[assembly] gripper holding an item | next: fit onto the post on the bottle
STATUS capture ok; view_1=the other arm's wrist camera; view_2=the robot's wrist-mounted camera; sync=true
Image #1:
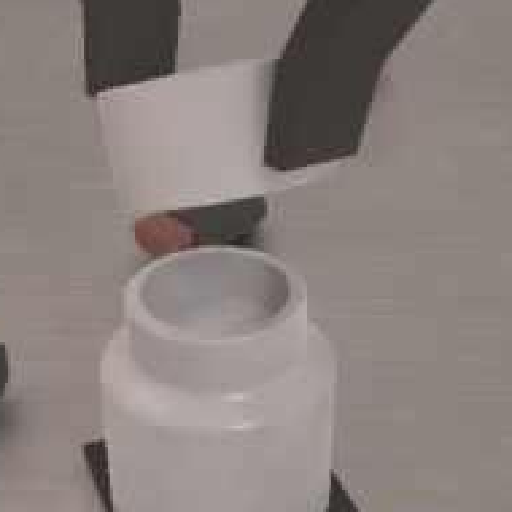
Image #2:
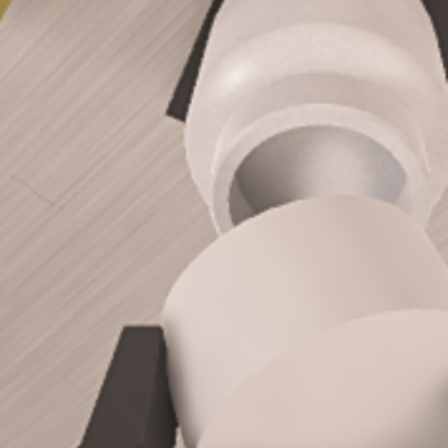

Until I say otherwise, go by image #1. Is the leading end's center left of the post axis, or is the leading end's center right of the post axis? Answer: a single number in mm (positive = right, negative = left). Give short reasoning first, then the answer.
Leading end at (228, 186), post at (214, 289)
Gap along the axis ≈ 21.6 mm
Pushed straight on, it lands at (230, 290)
Its miss has a component of 15.5 px right
Scale that way ≈ 5.3 px/mm
Offset = 15.5 / 5.3 = 2.9 mm
Answer: 2.9
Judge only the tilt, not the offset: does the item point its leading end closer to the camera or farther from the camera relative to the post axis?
closer
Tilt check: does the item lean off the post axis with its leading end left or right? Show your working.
Leading end at (228, 186)
20 mm back along its center line: (208, 71)
If it were straight, that would be at (226, 77)
The difference has a component of 18.4 px left
At about 5.9 px/mm, that's 18.4 / 5.9 = 3.1 mm
Its rear end leans asin(3.1 / 20) = 9° that way, so its leading end points right
Answer: right
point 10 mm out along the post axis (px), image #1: (213, 243)
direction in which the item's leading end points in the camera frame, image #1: [0.20, 0.94, 0.28]
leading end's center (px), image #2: (301, 308)
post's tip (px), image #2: (320, 205)
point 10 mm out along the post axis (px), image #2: (319, 244)
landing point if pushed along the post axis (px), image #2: (305, 215)
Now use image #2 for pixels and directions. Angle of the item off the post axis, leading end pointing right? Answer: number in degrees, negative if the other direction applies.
-20
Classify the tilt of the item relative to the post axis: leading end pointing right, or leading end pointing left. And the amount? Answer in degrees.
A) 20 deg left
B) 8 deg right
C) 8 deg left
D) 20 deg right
A
